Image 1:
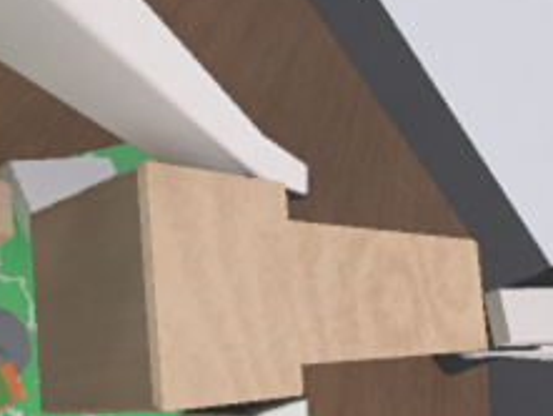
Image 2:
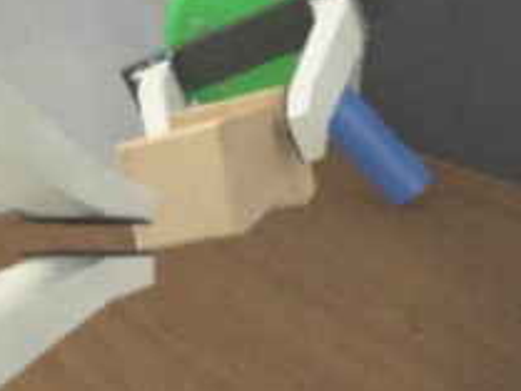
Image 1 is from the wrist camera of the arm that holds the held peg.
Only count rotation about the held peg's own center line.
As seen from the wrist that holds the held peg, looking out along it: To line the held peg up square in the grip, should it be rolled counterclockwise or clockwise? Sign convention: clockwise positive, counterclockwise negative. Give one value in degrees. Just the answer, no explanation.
7.0
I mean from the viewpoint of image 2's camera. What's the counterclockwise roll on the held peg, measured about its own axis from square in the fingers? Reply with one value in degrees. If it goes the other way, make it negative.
-7.0
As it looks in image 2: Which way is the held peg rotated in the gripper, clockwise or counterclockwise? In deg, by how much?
7.0° clockwise
